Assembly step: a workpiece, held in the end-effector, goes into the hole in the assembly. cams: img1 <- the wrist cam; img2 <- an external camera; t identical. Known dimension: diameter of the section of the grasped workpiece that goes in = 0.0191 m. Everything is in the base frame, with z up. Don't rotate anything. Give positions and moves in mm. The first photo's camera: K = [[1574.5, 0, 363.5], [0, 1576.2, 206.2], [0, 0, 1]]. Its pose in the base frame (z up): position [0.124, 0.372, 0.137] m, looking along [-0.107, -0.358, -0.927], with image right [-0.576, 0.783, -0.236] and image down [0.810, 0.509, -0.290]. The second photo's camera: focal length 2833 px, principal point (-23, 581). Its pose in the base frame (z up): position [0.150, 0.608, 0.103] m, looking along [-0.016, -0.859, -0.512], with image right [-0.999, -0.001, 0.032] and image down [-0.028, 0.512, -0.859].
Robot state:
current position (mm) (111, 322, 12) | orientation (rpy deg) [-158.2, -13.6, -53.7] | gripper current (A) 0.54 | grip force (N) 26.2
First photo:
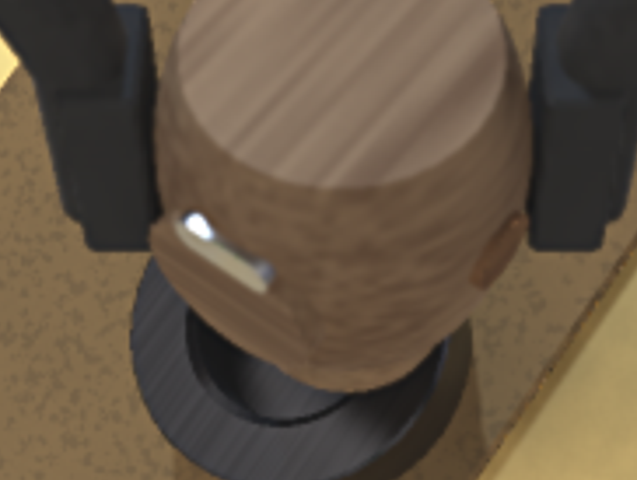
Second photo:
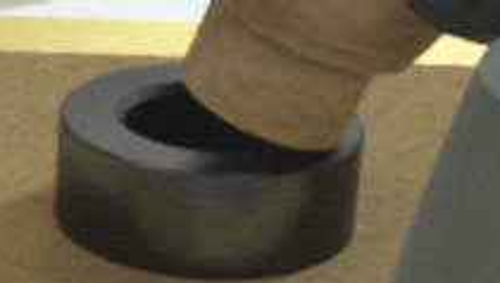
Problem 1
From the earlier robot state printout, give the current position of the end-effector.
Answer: (111, 322, 12)
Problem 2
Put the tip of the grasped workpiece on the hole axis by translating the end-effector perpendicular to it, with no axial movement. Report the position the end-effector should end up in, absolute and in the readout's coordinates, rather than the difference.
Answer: (115, 316, 12)
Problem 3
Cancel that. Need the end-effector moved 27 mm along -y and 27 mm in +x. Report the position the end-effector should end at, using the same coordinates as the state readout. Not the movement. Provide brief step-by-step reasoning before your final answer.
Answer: Now at (111, 322, 12)
Move by (27, -27, 0)
x: 111 + 27 = 138
y: 322 - 27 = 295
z: 12 + 0 = 12
=> (138, 295, 12)
